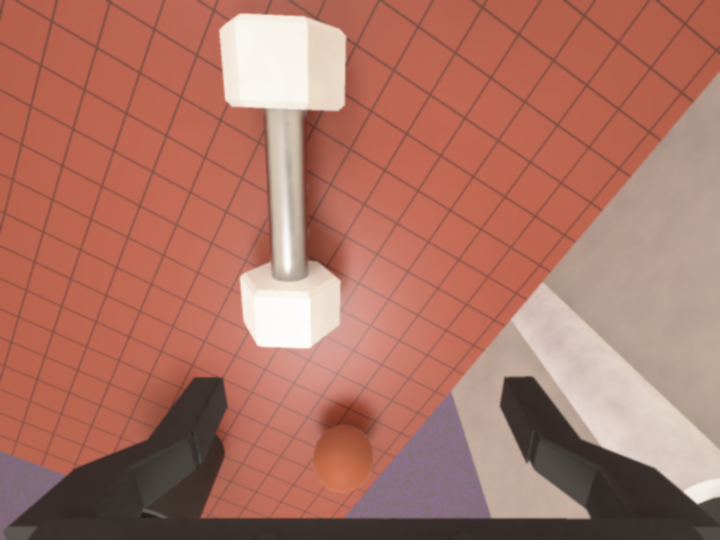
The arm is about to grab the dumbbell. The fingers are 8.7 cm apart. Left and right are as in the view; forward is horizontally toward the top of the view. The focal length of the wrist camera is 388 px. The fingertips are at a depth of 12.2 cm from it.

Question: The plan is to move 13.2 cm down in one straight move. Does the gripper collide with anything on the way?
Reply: Yes

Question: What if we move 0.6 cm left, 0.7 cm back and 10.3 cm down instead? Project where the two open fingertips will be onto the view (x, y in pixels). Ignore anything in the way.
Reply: (276, 281) and (429, 280)

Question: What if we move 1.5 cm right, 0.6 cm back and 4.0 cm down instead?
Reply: (295, 339) and (504, 338)

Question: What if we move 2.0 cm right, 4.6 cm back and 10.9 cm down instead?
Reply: (324, 335) and (465, 334)

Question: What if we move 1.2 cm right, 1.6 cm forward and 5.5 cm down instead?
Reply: (290, 275) and (492, 275)

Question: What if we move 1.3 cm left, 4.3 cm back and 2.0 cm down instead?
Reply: (223, 445) and (438, 444)

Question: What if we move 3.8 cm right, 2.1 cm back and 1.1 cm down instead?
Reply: (347, 419) and (589, 418)

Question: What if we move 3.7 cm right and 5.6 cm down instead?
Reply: (348, 308) and (542, 307)

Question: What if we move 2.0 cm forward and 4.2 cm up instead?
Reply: (142, 452) and (587, 452)
